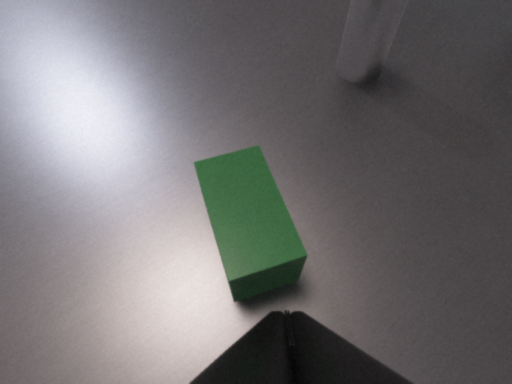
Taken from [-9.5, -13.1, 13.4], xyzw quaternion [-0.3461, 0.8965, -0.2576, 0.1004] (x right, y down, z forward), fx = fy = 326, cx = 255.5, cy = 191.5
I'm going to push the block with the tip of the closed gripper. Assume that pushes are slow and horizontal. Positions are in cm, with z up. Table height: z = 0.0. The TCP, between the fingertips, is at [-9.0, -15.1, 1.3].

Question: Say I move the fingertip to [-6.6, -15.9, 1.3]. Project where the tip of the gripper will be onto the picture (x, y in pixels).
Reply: [249, 271]

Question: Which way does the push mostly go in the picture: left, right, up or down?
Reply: up

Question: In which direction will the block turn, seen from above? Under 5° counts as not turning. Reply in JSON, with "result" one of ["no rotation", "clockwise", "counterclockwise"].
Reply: {"result": "clockwise"}

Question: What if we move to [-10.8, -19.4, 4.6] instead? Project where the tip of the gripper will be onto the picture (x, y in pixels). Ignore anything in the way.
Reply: [437, 240]
